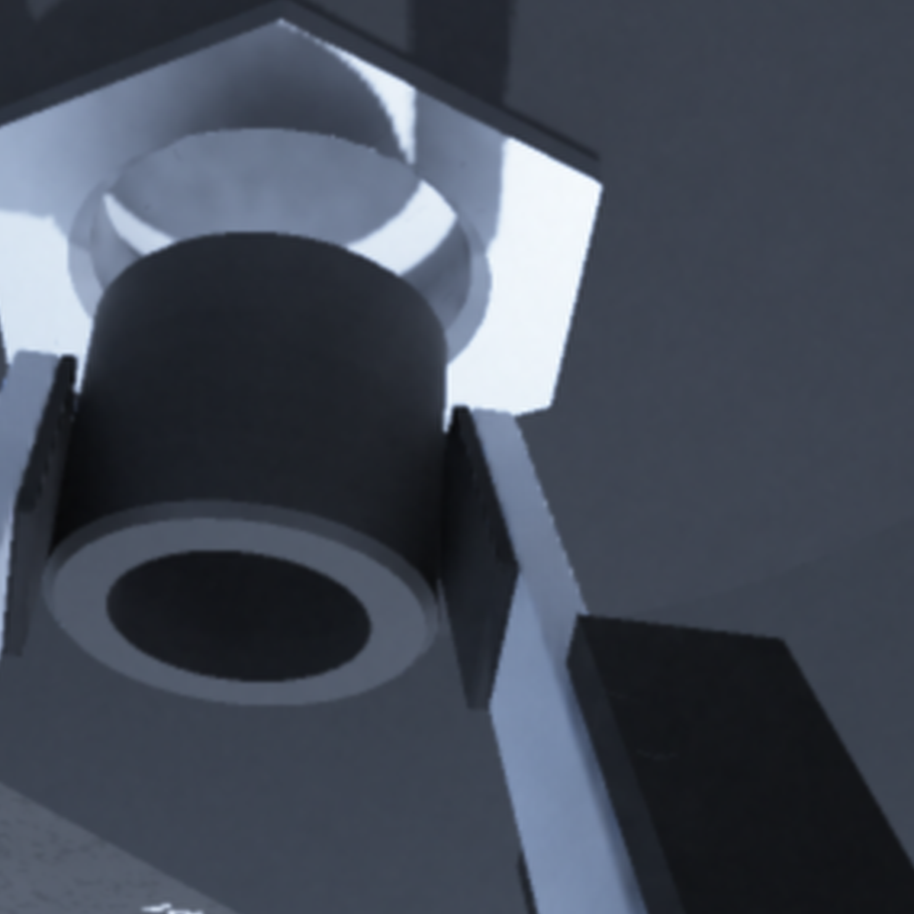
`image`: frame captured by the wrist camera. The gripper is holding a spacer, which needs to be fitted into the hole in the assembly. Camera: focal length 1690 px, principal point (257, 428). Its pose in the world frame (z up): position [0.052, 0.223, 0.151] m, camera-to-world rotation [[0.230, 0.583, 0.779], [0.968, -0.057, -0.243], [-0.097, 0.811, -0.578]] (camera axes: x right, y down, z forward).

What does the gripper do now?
It's lined up and straight, so guide it straight in.
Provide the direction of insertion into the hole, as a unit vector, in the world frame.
[0.00, 0.00, -1.00]
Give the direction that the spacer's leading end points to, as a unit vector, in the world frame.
[0.00, 0.00, -1.00]
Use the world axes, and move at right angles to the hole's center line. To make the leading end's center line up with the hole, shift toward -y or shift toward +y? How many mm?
0 mm
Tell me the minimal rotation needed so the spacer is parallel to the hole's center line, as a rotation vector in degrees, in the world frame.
[0, 0, 0]
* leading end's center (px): (269, 352)
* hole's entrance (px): (277, 283)
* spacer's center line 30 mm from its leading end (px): (238, 618)
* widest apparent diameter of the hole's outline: 386 px
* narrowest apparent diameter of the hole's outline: 250 px
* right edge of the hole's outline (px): (469, 305)
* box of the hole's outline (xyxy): [86, 144, 471, 398]
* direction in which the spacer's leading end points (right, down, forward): [0.10, -0.81, 0.58]
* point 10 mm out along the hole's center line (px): (268, 360)
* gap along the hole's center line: 9 mm
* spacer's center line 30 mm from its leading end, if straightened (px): (237, 618)
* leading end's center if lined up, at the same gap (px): (269, 350)
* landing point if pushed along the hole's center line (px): (277, 284)
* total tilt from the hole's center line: 0°
